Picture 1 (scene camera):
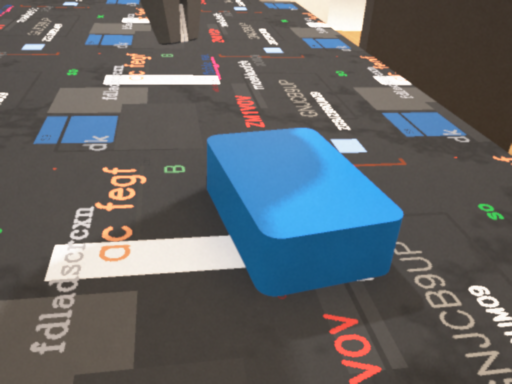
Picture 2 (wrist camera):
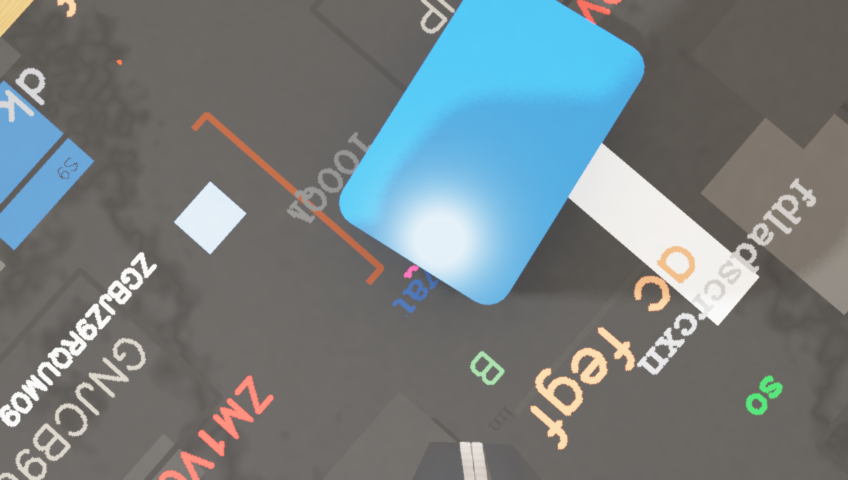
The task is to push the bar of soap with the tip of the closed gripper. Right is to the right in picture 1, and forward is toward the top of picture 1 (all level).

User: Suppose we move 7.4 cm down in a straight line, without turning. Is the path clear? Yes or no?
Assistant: No
